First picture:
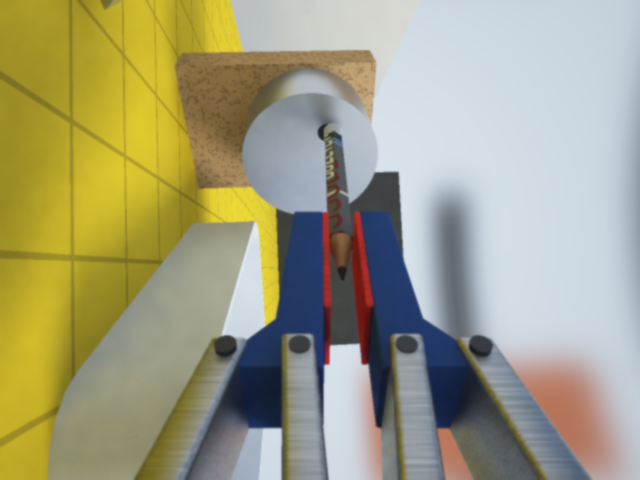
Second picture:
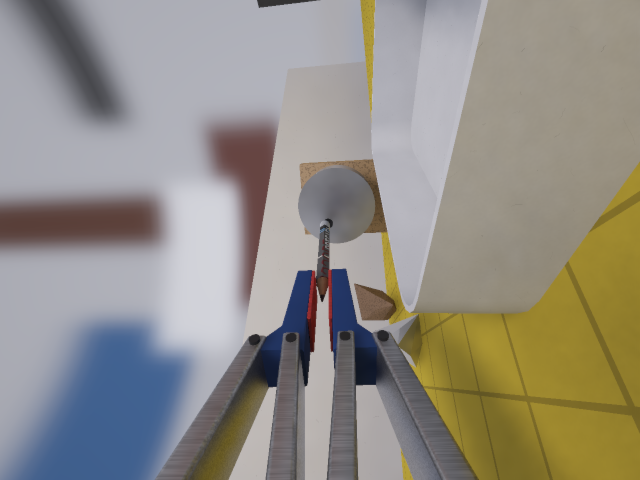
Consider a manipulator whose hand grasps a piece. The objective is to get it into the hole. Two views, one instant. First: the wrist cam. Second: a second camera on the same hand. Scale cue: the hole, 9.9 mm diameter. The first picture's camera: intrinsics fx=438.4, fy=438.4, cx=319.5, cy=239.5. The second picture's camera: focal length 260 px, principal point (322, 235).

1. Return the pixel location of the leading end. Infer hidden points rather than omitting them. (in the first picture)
(332, 131)

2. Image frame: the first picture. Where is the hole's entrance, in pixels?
(326, 132)

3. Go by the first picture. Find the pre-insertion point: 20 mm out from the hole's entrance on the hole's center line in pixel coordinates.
(329, 150)

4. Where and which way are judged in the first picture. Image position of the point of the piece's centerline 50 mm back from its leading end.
(335, 173)

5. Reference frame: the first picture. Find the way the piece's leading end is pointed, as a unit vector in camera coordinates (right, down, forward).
[0.00, -0.56, 0.83]

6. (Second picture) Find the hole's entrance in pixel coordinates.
(328, 223)

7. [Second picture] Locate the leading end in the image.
(324, 224)

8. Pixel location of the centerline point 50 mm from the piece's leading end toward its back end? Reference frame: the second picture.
(324, 246)

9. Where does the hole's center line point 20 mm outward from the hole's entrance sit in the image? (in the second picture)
(326, 229)

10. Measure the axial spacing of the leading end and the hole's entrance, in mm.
0.5 mm

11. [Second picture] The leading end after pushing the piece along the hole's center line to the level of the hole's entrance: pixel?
(324, 224)

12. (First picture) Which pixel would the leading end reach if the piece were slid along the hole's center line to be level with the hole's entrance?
(332, 130)

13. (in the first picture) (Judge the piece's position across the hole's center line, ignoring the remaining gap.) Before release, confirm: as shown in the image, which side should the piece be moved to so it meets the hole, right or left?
Left

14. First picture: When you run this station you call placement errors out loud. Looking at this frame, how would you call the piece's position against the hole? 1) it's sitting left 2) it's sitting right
2

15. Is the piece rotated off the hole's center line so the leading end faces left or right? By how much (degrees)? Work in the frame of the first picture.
right, 3°

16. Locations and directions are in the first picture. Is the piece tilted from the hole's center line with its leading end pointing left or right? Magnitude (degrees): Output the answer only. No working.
right, 3°

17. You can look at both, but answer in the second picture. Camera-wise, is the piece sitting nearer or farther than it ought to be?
farther

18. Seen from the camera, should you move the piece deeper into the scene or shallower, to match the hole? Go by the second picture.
Shallower
